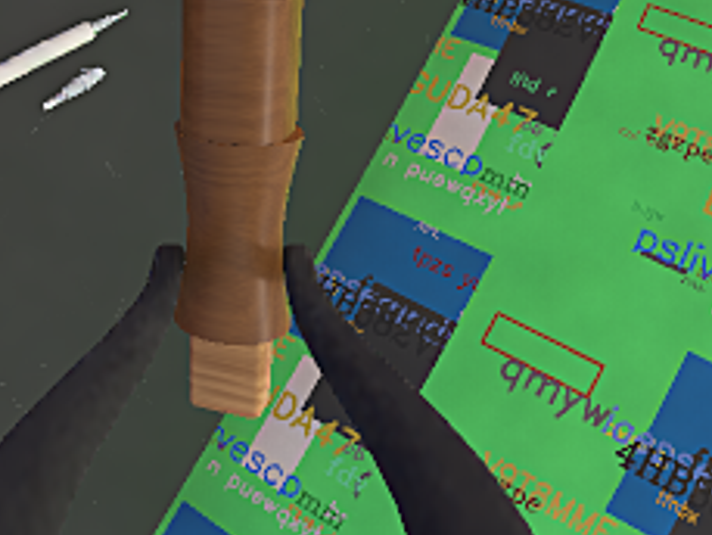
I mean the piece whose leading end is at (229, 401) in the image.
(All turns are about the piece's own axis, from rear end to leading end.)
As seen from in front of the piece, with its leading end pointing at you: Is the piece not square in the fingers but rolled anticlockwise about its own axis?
yes
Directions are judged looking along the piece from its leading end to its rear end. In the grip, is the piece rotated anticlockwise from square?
yes
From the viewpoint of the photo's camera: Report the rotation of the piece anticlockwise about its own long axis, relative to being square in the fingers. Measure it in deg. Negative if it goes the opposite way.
-19.9
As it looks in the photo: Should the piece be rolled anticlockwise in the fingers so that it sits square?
yes
